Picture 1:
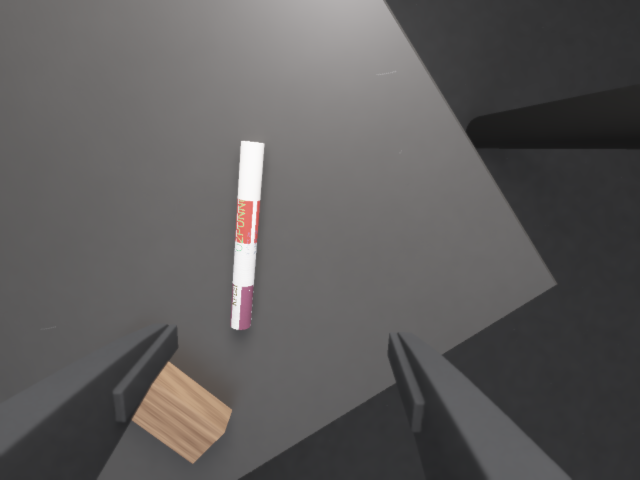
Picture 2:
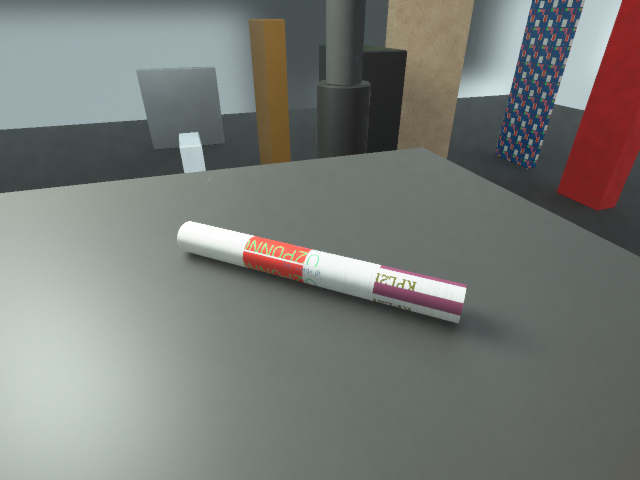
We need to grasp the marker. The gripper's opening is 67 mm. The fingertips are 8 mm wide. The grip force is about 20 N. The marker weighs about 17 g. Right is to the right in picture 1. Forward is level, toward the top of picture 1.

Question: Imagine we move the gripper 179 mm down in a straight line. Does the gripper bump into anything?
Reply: Yes
